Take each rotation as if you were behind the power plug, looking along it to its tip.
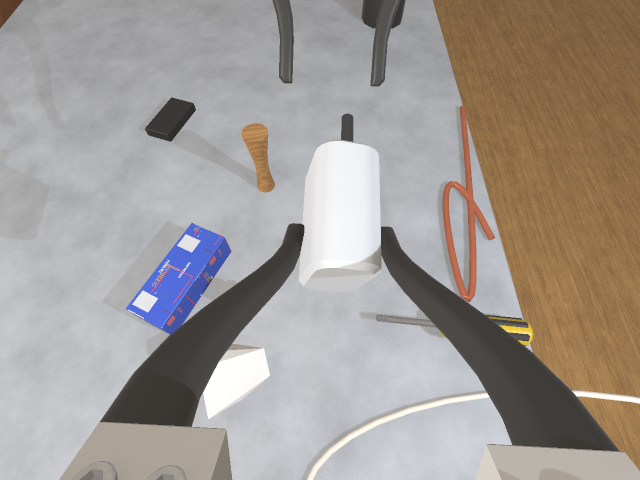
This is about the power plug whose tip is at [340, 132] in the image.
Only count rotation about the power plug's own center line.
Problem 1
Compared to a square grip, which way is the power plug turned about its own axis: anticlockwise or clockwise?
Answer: clockwise
